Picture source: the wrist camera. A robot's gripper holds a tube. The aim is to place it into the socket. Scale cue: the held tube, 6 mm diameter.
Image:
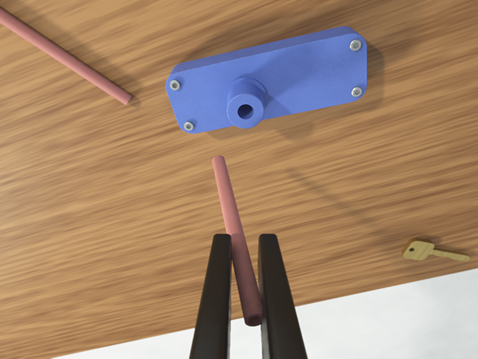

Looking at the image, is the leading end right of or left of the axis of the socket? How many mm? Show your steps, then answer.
Leading end at (218, 160), socket at (245, 111)
Gap along the axis ≈ 11.0 mm
Pushed straight in, it lands at (219, 149)
Its miss has a component of 24.6 px left
Scale that way ≈ 2.07 px/mm
Offset = 24.6 / 2.07 = 11.9 mm
=> Left, 11.9 mm
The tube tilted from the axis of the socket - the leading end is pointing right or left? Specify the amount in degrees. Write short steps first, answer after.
Leading end at (218, 160)
50 mm back along its center line: (235, 234)
If it were straight, that would be at (211, 235)
The difference has a component of 23.7 px right
At about 2.82 px/mm, that's 23.7 / 2.82 = 8.4 mm
Its rear end leans asin(8.4 / 50) = 10° that way, so its leading end points left
=> Left, 10 degrees
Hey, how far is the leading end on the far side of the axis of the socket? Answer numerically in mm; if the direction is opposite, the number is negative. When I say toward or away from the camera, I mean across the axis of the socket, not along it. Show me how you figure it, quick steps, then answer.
Leading end at (218, 160), socket at (245, 111)
Gap along the axis ≈ 11.0 mm
Pushed straight in, it lands at (219, 149)
Its miss has a component of 38.1 px away from the camera
Scale that way ≈ 1.87 px/mm
Offset = 38.1 / 1.87 = 20.4 mm
=> +20.4
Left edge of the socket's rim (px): (237, 111)
